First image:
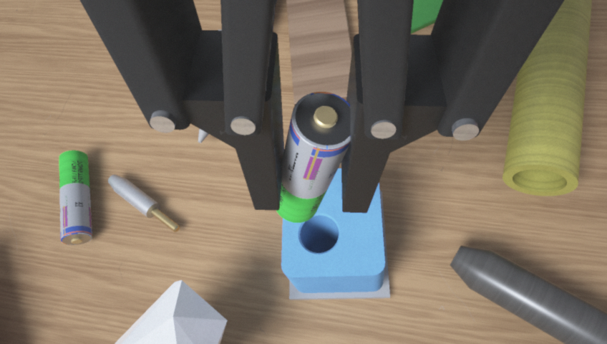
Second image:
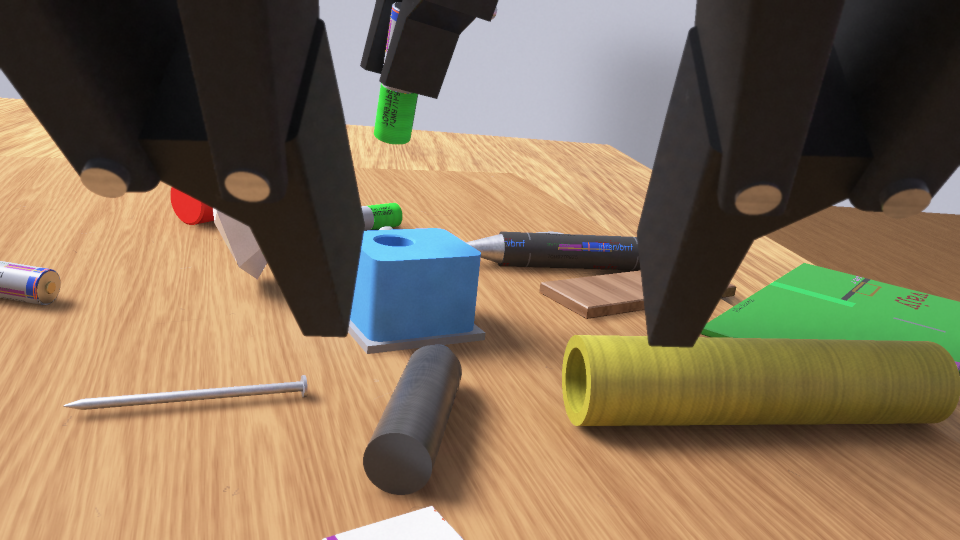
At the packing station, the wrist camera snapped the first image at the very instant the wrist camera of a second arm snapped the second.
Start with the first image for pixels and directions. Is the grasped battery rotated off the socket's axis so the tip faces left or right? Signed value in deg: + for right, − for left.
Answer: -15

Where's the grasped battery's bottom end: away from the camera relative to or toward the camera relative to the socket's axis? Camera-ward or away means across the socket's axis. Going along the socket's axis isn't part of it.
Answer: Toward

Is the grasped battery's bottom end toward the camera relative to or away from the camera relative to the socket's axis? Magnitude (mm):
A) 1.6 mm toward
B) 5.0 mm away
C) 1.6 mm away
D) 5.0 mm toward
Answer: A

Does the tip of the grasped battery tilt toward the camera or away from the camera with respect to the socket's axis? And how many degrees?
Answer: Away, 7°
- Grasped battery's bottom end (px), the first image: (296, 201)
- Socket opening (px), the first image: (319, 233)
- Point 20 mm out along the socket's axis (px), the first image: (312, 216)
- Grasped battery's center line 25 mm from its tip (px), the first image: (307, 168)
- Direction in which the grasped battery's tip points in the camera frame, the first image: [-0.14, 0.41, 0.90]
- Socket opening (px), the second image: (394, 240)
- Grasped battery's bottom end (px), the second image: (392, 137)
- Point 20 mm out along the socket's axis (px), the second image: (397, 191)
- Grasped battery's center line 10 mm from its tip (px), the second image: (395, 113)
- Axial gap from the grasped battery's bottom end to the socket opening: 41.0 mm
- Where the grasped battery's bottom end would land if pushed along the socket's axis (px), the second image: (385, 238)
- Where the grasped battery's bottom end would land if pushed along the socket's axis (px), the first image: (312, 240)
